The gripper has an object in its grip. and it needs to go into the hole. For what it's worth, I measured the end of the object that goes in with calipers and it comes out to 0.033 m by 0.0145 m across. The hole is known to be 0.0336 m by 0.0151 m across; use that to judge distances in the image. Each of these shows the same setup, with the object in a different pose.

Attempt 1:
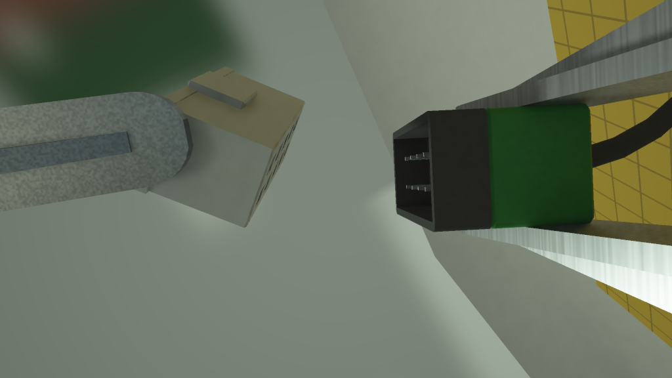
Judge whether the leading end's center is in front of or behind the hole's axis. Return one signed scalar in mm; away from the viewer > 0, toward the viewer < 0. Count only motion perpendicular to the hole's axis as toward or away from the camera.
+2
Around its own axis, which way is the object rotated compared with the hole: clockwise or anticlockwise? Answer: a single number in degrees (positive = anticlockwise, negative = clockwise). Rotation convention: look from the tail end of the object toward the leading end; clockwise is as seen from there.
-23
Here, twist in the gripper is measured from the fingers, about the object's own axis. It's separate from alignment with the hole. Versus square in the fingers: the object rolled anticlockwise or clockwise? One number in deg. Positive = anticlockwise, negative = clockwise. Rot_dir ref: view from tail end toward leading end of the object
-14
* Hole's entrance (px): [409, 172]
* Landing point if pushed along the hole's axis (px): [406, 149]
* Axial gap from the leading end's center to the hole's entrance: 24 mm

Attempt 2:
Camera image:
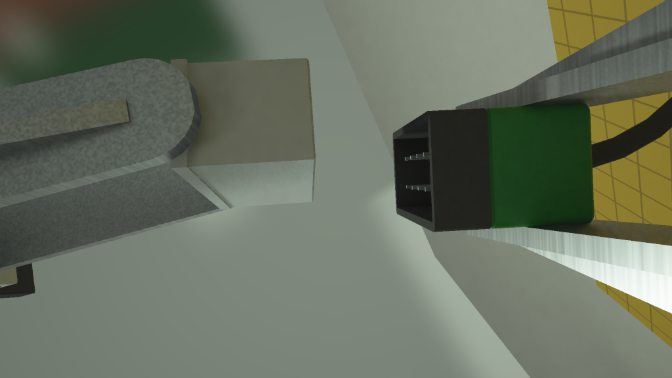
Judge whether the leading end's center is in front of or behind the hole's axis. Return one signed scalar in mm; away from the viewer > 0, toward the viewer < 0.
-6
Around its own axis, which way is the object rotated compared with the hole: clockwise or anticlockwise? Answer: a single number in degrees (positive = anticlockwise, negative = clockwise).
+13
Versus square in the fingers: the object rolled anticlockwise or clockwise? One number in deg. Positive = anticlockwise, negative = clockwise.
0
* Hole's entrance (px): [409, 172]
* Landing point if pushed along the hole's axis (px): [414, 138]
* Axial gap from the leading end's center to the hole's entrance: 18 mm

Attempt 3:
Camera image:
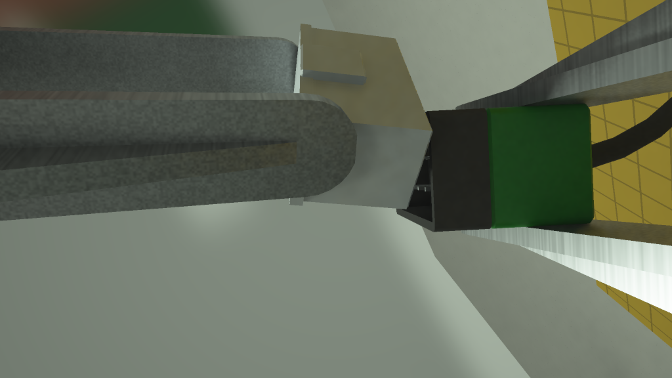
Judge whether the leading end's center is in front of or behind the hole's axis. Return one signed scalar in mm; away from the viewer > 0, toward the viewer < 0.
-4
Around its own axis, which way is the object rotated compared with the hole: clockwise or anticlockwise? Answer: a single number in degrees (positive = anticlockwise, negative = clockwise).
-38
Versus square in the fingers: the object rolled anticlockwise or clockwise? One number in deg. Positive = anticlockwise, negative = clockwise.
-12
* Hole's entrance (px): [409, 172]
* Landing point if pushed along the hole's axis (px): [411, 114]
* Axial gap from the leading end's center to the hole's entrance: 2 mm

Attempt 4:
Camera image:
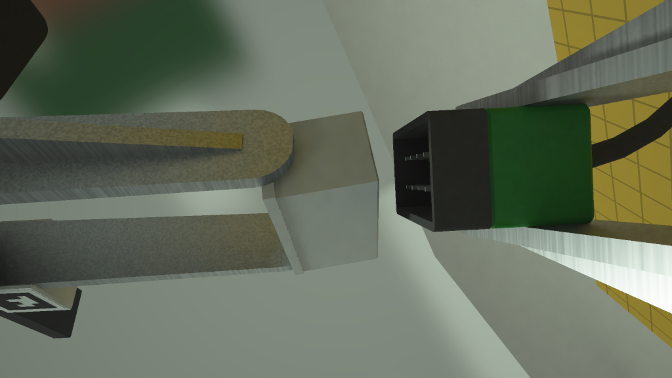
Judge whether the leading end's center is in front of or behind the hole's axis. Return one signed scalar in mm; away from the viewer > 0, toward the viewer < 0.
+5
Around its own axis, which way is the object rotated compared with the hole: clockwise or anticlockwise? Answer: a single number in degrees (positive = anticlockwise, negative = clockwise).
+32
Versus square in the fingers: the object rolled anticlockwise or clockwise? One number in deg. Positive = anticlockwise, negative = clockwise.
0
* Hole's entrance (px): [409, 172]
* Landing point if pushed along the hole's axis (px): [405, 191]
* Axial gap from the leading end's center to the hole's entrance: 7 mm

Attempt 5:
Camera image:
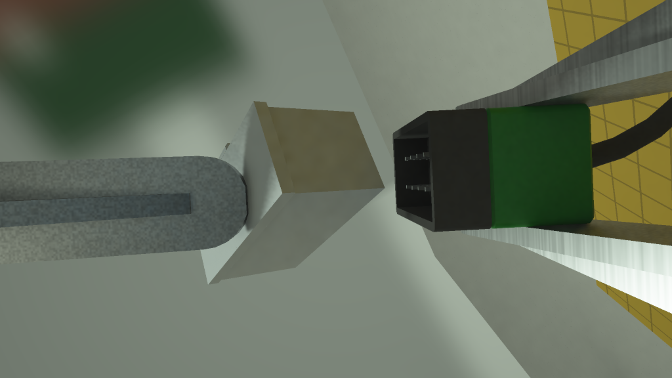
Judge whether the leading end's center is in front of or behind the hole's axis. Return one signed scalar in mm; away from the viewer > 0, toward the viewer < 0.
+1
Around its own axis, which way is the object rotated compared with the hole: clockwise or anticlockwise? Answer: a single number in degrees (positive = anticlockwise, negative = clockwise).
+29
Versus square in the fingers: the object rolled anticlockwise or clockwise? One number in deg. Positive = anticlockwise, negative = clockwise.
+30
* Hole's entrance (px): [409, 172]
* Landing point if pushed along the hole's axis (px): [409, 193]
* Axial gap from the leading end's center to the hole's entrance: 16 mm

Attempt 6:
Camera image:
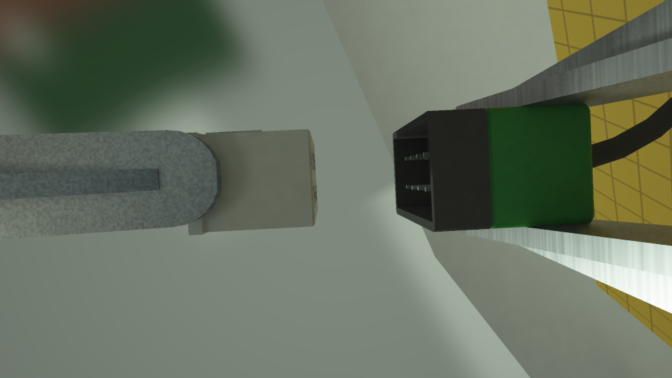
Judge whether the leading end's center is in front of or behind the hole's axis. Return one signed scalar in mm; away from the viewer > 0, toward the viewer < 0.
0
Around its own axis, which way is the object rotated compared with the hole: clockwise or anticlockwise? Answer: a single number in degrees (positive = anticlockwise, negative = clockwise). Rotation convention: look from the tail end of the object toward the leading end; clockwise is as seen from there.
0
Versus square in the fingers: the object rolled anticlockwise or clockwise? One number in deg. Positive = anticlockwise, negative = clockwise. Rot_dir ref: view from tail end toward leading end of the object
0
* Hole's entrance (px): [409, 172]
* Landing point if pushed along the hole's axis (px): [409, 172]
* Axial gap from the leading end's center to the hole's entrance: 18 mm

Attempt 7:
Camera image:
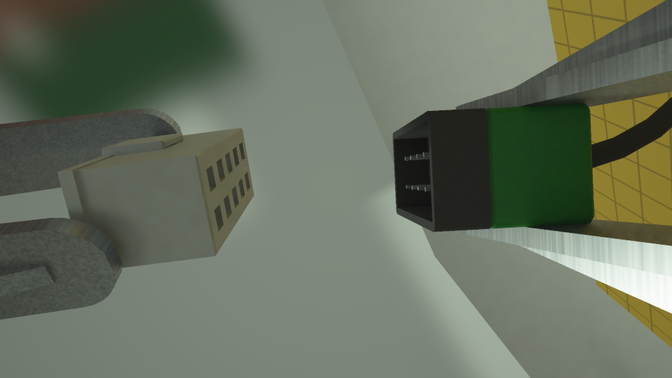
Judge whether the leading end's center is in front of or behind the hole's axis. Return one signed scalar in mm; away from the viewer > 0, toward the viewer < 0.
-6
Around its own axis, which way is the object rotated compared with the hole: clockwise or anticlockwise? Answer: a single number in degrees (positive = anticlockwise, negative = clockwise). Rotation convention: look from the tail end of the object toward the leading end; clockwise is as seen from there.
-12
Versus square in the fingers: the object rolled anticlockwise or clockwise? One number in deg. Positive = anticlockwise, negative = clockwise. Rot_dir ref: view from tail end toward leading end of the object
+18
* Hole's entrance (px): [409, 172]
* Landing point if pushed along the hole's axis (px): [415, 170]
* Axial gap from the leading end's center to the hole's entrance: 32 mm

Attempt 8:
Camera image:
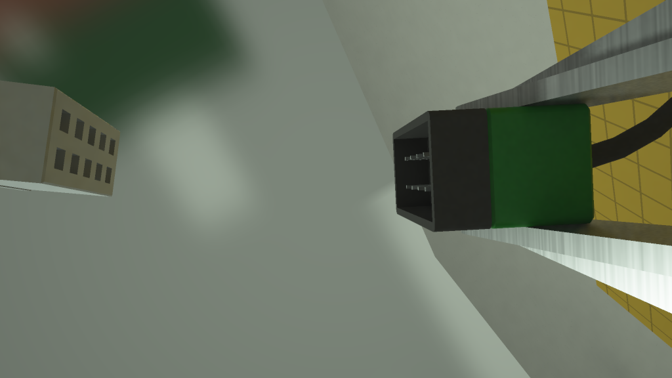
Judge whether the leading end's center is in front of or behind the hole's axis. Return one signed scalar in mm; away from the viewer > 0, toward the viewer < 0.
+1
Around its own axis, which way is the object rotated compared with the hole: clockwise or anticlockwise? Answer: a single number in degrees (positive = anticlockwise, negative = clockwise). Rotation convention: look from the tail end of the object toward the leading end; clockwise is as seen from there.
+6
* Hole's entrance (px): [409, 172]
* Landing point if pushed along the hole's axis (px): [407, 136]
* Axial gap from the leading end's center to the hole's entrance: 58 mm
